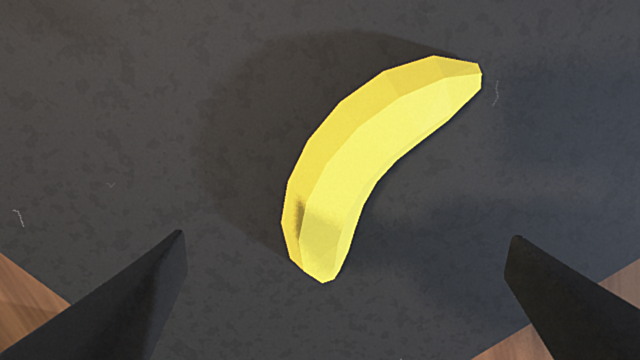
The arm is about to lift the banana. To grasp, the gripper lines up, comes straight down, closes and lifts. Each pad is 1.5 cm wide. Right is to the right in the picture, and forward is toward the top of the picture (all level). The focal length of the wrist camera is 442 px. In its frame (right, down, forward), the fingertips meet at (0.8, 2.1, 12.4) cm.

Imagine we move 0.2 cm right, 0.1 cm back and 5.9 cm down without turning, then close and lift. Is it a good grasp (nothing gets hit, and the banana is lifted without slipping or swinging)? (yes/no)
no
